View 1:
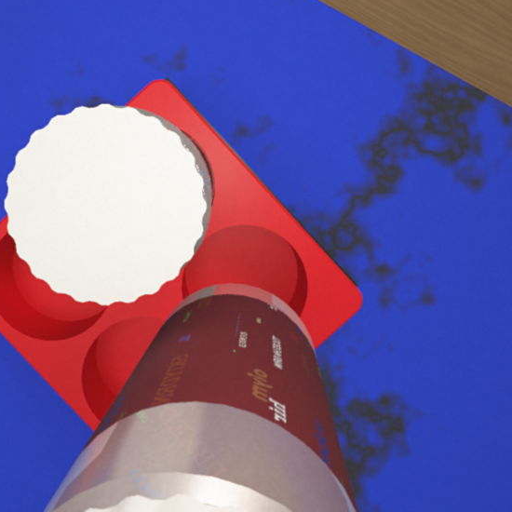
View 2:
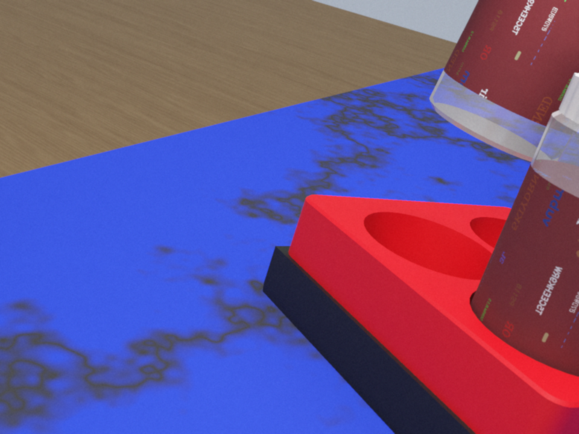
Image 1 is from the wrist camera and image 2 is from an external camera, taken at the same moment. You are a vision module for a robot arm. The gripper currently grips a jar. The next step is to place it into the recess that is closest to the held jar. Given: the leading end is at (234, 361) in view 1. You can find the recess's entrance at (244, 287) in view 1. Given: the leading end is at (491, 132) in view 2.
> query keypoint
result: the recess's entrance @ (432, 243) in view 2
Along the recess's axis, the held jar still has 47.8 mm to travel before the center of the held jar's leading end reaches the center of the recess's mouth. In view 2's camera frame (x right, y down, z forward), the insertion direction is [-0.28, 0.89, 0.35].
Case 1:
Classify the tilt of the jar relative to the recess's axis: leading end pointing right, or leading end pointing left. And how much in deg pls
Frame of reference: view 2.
left, 7 degrees
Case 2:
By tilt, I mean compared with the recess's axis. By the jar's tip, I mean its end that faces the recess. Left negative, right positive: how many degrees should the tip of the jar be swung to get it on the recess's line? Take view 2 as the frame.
7°
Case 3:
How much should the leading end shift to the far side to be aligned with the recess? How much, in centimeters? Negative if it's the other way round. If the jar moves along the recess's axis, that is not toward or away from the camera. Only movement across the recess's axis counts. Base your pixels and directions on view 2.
-1.24
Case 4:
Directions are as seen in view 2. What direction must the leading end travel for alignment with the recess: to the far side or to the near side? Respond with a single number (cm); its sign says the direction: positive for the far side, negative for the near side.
-1.24
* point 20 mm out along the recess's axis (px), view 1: (248, 301)
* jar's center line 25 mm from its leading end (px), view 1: (228, 400)
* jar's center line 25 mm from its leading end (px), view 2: (523, 74)
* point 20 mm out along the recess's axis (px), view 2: (449, 198)
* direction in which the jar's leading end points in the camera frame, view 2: [-0.39, 0.85, 0.37]
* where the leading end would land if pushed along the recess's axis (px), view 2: (448, 239)
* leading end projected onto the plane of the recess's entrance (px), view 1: (229, 312)
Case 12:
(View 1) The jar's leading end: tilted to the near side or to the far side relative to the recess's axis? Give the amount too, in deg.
far side, 2 degrees
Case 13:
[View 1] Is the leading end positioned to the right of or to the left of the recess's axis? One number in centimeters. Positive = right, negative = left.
-0.87
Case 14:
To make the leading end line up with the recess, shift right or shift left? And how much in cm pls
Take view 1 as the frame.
right, 0.87 cm
